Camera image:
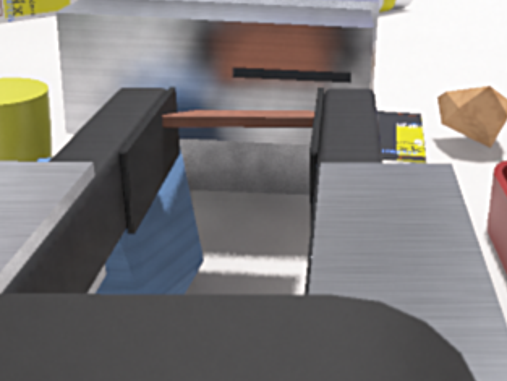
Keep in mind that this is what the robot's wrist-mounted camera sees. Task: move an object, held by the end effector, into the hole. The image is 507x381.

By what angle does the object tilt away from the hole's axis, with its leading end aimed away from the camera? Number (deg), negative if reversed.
16.5
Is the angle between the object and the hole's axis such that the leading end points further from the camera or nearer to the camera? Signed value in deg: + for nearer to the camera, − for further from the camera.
-16.5
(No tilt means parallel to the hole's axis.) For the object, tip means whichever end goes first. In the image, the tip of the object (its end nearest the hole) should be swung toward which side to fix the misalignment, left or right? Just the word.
left
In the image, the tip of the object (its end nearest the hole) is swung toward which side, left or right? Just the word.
right
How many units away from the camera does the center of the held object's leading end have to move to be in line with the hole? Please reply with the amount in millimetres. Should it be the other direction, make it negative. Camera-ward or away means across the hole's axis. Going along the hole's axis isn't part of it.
-9.0
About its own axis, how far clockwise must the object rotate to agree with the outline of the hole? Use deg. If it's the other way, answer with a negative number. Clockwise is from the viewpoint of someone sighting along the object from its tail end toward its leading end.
2.5
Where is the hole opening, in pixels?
[291, 75]
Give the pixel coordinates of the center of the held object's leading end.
[260, 115]
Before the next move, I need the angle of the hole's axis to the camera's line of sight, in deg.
17.2 degrees
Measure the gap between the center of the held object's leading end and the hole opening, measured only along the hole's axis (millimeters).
13.1 mm
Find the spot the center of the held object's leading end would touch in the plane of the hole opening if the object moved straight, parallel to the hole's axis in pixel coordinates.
[266, 99]
